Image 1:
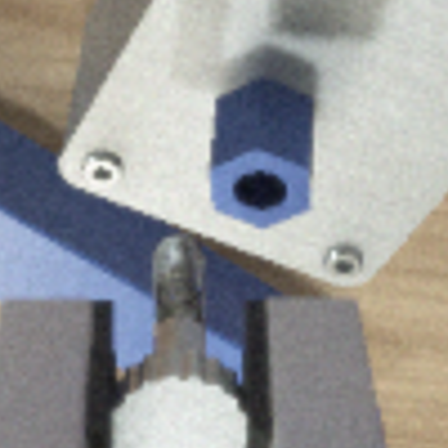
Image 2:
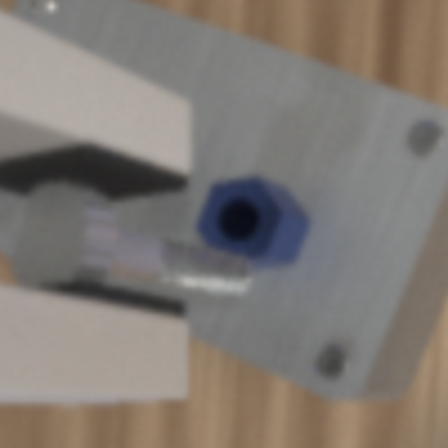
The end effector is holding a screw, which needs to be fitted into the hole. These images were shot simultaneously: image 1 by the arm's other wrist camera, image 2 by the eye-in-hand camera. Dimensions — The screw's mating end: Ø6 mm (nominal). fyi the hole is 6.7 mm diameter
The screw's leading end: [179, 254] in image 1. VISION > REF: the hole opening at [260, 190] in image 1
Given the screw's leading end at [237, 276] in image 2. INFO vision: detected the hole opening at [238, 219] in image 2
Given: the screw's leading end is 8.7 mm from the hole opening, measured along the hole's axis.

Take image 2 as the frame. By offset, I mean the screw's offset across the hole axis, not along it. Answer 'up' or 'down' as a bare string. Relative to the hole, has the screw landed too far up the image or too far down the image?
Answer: down
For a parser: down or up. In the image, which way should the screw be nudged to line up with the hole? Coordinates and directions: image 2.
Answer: up
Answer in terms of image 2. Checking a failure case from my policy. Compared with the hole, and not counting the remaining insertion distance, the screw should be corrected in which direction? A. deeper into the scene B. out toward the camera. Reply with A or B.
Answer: A
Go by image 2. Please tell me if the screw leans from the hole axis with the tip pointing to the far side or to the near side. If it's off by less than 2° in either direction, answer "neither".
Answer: Near side
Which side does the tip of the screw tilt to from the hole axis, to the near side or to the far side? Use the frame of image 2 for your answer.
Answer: Near side
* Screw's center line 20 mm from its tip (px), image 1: [179, 347]
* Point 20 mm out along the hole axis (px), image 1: [251, 315]
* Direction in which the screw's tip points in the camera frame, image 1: [0.00, -0.54, 0.84]
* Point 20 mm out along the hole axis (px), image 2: [182, 203]
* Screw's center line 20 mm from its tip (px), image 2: [137, 256]
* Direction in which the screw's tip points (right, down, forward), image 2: [0.60, 0.00, 0.80]
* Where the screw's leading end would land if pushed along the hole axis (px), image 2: [259, 281]
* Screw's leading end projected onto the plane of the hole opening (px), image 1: [185, 203]
